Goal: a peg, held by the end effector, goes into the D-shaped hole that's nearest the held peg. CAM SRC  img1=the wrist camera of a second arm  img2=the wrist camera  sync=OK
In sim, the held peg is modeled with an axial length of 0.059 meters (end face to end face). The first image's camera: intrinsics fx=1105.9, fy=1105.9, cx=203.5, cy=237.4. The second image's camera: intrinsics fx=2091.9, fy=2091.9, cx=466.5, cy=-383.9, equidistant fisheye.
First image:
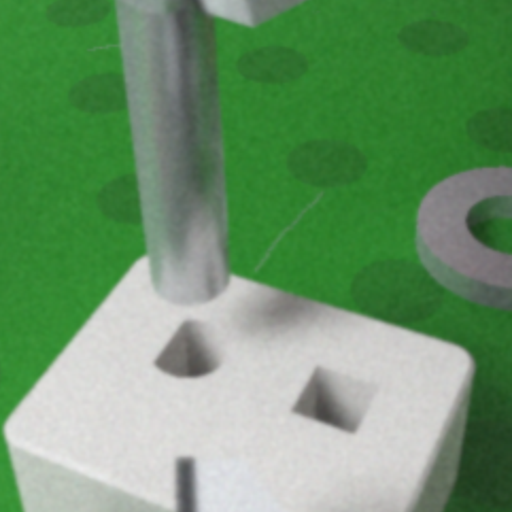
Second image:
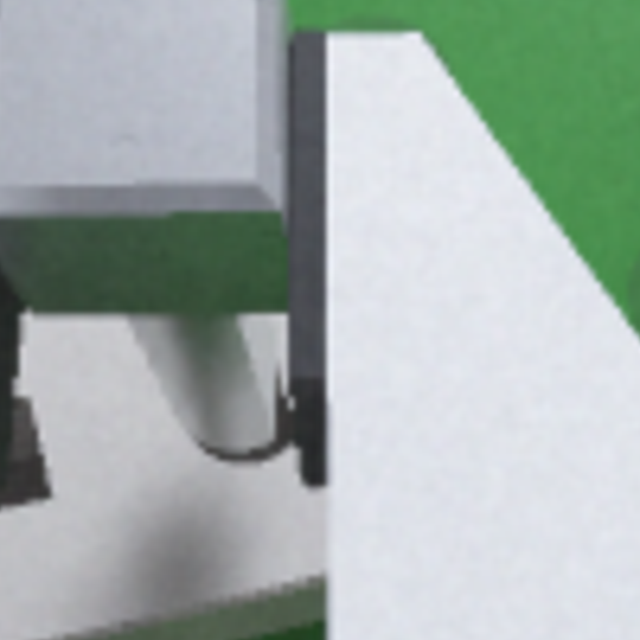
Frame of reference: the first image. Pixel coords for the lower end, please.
x=190, y=277

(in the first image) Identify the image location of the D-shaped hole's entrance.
x=189, y=348

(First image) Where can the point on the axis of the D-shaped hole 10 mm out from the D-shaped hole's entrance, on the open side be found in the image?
x=185, y=291

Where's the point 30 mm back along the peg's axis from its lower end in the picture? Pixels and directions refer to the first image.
x=170, y=67

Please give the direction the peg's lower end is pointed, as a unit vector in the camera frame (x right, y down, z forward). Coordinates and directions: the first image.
[0.06, 0.75, 0.66]

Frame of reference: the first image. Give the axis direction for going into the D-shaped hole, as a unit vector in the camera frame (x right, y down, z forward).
[0.04, 0.76, 0.65]

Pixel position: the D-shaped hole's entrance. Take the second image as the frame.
x=244, y=398

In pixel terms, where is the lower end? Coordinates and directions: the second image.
x=235, y=383

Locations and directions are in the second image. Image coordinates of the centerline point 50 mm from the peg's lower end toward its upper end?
x=147, y=132

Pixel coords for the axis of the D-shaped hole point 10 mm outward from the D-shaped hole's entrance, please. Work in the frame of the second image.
x=231, y=367

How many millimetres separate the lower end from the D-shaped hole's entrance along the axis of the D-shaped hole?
11.1 mm

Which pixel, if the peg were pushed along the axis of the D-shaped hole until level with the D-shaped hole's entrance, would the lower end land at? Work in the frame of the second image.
x=248, y=416

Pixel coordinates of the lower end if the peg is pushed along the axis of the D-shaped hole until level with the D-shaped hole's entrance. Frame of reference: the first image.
x=195, y=340

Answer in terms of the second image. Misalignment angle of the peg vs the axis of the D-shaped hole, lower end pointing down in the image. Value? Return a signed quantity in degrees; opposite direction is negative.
1

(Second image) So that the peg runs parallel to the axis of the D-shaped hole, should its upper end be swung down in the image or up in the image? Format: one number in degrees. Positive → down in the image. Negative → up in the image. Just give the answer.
1

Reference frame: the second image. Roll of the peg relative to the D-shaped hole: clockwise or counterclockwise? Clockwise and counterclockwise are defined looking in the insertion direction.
Clockwise

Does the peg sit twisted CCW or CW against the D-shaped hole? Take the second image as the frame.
It sits twisted 13° CW.

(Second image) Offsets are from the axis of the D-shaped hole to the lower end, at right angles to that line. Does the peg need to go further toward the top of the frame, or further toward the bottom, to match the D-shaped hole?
Further toward the top

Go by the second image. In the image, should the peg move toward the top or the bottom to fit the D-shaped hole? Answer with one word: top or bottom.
top
